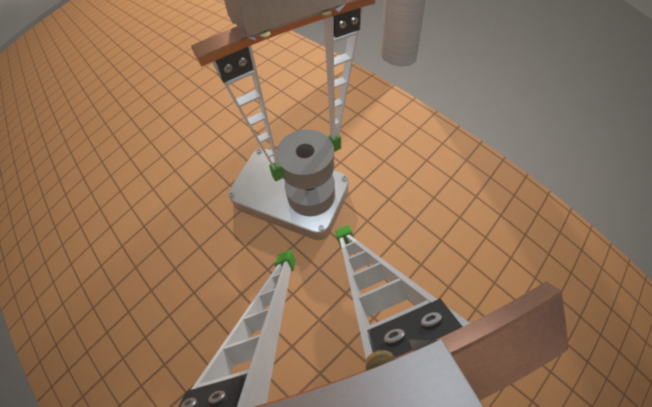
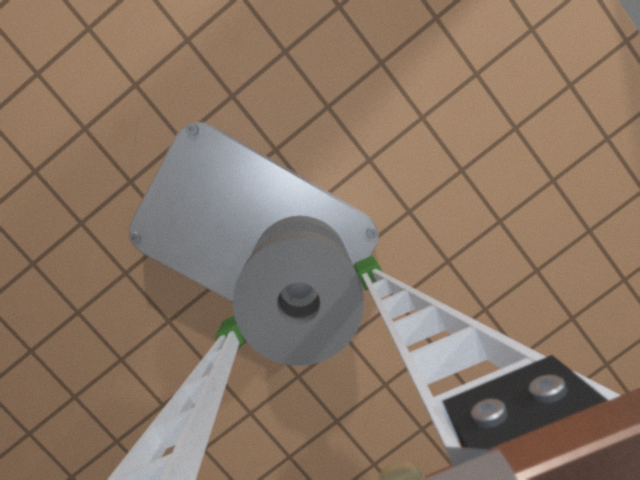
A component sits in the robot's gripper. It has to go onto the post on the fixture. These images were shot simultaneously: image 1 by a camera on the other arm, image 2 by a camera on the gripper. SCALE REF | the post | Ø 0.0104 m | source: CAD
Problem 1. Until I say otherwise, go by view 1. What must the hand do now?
It's lined up and straight, so slide it straight on.
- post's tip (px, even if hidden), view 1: x=307, y=168
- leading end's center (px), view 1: x=307, y=166
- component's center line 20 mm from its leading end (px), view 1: x=304, y=151
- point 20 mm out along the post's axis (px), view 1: x=305, y=153
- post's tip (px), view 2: x=299, y=285
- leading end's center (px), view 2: x=299, y=287
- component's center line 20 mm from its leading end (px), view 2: x=298, y=303
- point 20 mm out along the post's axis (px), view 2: x=298, y=300
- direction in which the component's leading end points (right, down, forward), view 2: [-0.02, -0.16, 0.99]
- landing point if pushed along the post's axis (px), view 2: x=299, y=285
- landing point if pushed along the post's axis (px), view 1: x=307, y=168

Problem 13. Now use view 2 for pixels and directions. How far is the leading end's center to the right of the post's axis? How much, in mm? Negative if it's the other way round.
0.1
